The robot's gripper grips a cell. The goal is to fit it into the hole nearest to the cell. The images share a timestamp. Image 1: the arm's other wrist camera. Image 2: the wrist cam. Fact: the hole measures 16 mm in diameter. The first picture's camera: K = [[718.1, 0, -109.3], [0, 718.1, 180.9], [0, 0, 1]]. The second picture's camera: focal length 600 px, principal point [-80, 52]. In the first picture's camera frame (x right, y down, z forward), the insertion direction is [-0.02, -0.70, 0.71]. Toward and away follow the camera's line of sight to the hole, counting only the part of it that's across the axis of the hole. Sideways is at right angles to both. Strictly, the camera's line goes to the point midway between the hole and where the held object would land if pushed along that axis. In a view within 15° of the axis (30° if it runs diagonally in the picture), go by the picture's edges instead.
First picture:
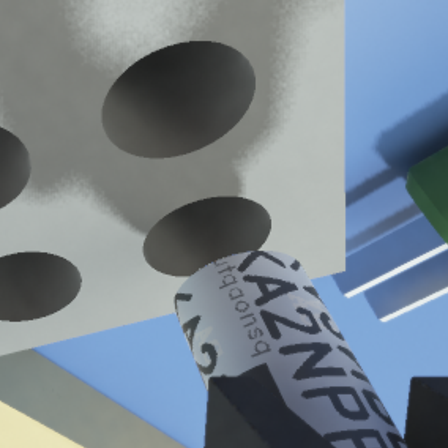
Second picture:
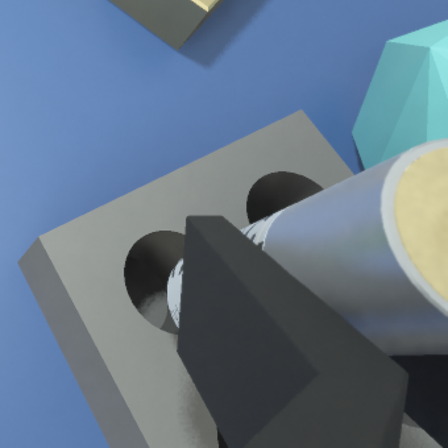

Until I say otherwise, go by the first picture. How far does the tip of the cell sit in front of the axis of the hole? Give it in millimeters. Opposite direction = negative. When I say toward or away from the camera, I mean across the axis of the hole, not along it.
4.4

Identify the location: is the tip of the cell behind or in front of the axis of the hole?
in front

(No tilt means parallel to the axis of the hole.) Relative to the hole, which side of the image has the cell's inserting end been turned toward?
Left

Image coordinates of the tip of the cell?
[236, 288]

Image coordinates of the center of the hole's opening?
[206, 239]

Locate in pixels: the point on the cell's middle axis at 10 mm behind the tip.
[274, 366]

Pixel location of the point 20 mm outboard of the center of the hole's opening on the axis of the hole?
[266, 378]

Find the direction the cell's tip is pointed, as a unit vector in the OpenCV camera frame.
[-0.05, -0.70, 0.71]

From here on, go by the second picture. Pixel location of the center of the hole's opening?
[173, 280]

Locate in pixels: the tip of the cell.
[217, 302]

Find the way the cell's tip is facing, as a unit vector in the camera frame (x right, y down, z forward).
[0.05, 0.46, 0.89]

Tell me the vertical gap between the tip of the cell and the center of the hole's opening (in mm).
11.0

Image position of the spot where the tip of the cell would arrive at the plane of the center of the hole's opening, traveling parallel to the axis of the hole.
[188, 309]

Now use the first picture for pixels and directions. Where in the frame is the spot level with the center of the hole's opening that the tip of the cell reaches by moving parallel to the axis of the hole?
[204, 217]

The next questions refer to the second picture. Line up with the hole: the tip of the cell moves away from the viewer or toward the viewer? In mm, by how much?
0.4 mm toward
